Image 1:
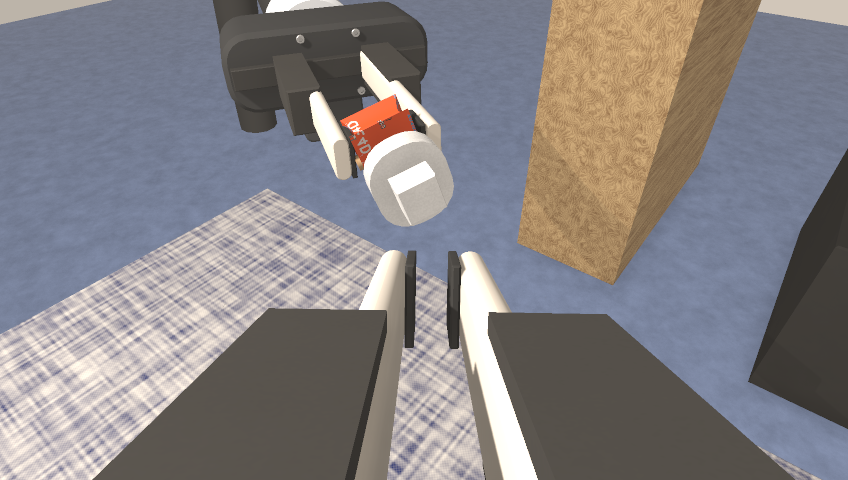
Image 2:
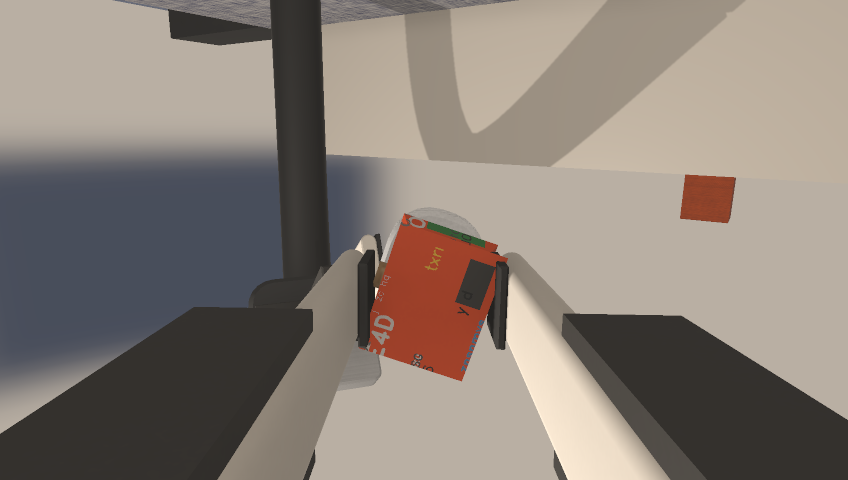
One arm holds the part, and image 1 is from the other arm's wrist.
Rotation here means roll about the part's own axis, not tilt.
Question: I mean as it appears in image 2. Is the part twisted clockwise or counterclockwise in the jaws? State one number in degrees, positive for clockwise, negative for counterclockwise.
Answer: 17.8
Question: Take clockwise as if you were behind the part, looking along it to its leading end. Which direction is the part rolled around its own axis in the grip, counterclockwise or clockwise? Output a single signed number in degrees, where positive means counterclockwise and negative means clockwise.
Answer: -17.8
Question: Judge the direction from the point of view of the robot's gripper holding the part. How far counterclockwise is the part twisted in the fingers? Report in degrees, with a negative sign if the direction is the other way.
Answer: -17.8
